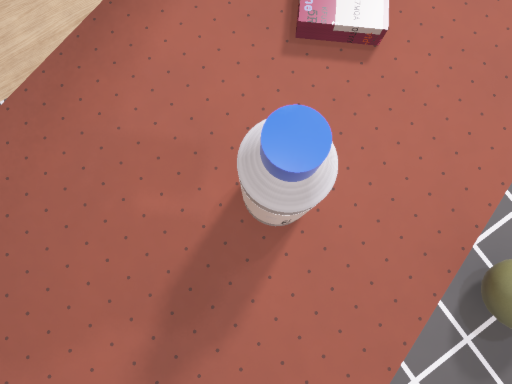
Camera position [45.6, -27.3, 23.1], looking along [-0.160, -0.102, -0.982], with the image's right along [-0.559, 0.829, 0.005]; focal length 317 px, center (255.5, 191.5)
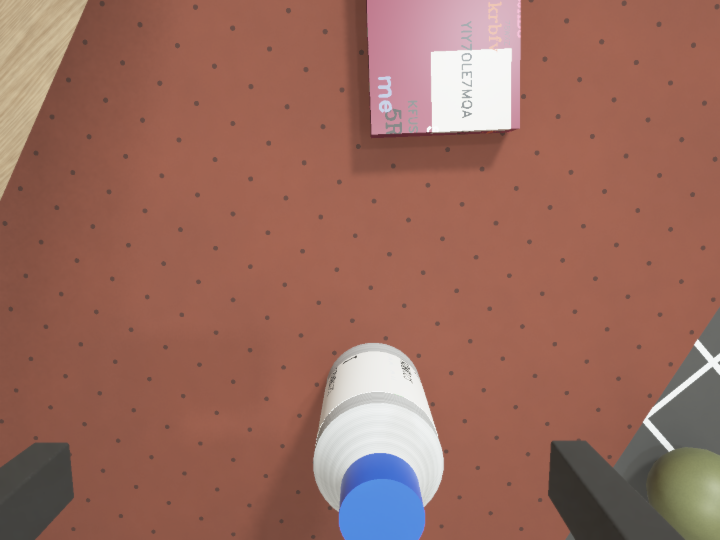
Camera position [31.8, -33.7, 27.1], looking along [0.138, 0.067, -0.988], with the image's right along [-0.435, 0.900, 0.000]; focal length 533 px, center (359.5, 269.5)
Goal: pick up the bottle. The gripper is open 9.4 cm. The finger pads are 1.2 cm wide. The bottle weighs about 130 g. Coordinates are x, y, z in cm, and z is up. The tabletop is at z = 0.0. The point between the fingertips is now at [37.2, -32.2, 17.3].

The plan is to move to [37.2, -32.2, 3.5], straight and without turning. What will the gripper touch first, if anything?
Nothing

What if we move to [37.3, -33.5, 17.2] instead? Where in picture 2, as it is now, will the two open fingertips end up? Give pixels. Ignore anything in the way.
[13, 444] and [488, 442]

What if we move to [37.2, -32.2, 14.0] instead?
[140, 403] and [504, 402]
